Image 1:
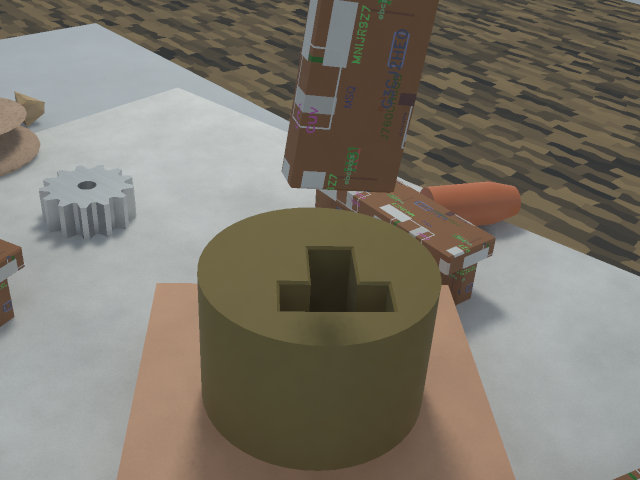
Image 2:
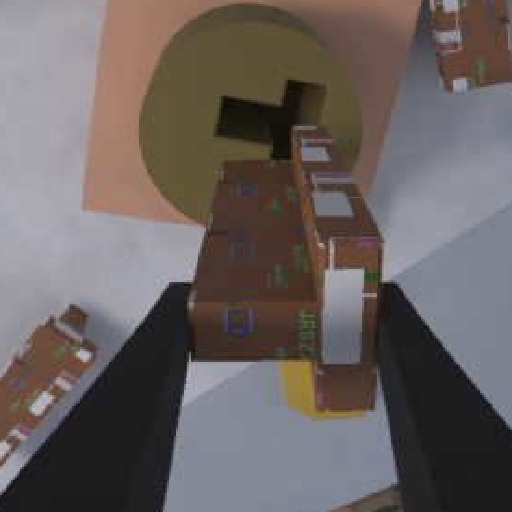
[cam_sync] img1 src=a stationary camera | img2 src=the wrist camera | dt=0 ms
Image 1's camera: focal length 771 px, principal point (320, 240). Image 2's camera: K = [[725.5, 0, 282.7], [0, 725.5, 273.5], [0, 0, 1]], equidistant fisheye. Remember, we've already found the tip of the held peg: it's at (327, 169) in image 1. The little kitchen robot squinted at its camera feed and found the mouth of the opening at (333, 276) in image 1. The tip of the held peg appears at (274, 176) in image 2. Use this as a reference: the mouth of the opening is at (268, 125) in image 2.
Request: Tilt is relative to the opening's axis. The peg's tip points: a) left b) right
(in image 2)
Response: b
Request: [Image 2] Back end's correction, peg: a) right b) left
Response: a
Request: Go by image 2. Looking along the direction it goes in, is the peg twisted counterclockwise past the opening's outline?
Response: Yes.
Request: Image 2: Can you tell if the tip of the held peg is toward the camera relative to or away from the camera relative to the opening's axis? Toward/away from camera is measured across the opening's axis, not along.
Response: away
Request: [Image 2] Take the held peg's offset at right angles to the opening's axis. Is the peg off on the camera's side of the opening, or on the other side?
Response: the other side
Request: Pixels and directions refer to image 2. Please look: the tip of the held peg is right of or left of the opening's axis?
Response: left
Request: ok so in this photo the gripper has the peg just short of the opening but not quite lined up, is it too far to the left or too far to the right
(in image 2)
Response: too far to the left
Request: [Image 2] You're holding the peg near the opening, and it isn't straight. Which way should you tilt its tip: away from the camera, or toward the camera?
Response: toward
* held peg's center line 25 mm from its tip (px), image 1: (341, 97)
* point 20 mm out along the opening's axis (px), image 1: (337, 230)
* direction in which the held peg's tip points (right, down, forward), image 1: [-0.17, 0.88, 0.44]
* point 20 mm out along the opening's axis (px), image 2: (272, 141)
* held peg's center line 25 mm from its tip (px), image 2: (275, 194)
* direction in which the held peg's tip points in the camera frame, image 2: [-0.03, -0.36, 0.93]
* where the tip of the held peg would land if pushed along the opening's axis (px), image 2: (266, 136)
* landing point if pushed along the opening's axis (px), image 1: (320, 276)
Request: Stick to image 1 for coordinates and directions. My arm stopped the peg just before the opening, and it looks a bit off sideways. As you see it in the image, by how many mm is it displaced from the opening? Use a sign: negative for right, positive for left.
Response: +5 mm
